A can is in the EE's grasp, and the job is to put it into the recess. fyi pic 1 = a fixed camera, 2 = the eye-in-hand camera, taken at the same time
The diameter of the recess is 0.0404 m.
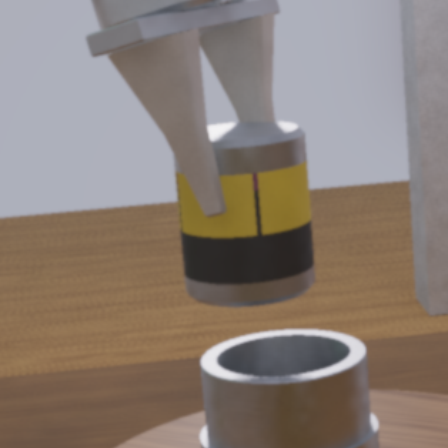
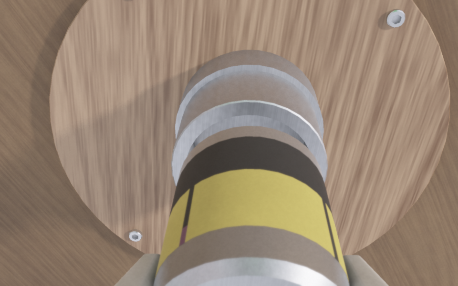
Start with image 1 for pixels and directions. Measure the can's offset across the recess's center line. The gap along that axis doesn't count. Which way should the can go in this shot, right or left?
It should go right.
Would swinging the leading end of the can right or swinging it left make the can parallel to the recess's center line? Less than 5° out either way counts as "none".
none
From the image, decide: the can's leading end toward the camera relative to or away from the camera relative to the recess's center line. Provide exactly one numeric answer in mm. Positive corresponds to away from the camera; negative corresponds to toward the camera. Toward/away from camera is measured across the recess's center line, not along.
3.9
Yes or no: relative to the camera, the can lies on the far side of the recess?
Yes
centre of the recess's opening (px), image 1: [283, 354]
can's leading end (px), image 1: [251, 290]
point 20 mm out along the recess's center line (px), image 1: [278, 289]
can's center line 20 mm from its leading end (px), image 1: [245, 225]
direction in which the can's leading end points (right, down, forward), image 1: [0.07, 0.97, 0.21]
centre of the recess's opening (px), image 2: [248, 171]
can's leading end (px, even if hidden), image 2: [250, 184]
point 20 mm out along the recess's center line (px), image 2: [248, 211]
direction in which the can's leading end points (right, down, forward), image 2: [0.04, -0.51, 0.86]
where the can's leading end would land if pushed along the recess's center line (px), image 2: [250, 147]
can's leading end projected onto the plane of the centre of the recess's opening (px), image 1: [256, 352]
